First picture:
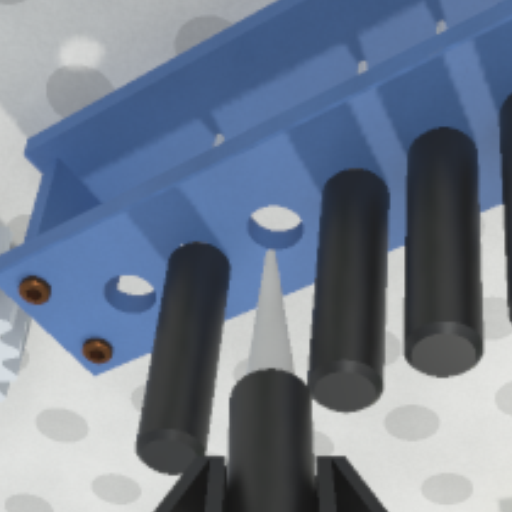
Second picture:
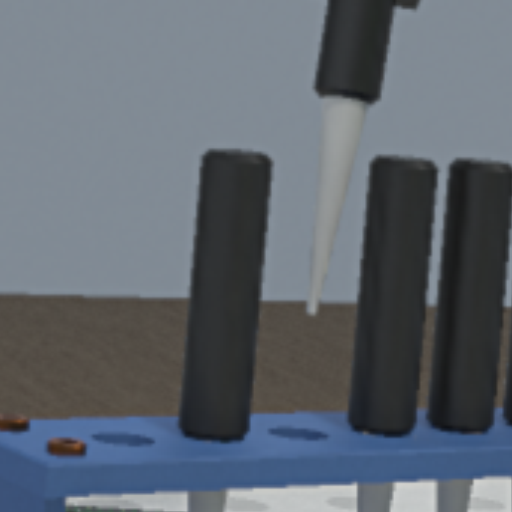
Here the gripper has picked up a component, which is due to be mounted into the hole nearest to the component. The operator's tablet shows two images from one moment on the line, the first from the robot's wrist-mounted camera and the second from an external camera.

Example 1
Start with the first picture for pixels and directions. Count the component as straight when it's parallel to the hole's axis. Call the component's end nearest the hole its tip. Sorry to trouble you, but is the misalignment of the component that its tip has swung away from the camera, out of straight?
Yes
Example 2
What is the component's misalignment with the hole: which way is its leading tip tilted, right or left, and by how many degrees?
Left, 3 degrees
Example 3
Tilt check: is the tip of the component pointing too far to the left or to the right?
left
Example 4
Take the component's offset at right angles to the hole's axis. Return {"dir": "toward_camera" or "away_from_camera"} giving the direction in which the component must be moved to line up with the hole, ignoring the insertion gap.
{"dir": "away_from_camera"}
